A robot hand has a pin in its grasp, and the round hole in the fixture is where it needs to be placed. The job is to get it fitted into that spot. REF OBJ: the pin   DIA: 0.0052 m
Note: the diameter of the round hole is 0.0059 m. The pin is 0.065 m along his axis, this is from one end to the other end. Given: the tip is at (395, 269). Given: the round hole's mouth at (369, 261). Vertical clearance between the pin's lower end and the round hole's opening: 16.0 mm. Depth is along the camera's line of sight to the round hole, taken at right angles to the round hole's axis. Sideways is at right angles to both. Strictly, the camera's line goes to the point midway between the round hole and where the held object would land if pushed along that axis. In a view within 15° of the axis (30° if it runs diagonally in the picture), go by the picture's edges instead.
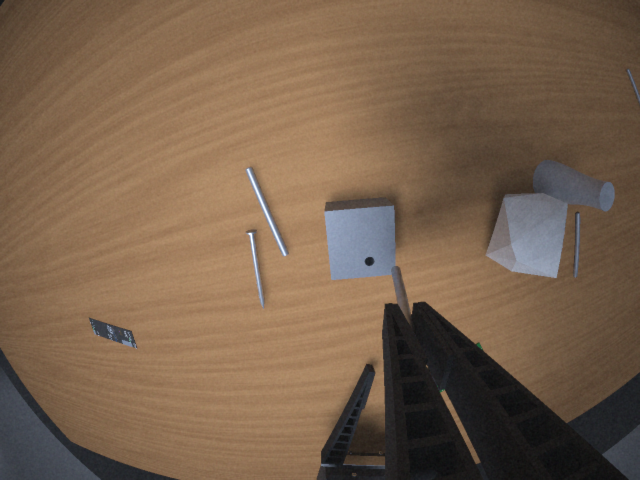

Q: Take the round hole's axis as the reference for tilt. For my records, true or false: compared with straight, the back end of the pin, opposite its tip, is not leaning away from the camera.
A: False
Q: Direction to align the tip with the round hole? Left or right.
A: left
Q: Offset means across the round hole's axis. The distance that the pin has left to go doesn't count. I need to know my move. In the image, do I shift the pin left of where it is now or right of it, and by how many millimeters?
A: Left of it, 12.2 mm
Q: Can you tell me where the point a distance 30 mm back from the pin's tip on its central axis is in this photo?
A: (403, 304)
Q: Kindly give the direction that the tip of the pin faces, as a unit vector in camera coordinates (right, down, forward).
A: [0.10, -0.44, 0.89]
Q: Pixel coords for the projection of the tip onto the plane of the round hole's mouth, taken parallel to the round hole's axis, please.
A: (390, 258)
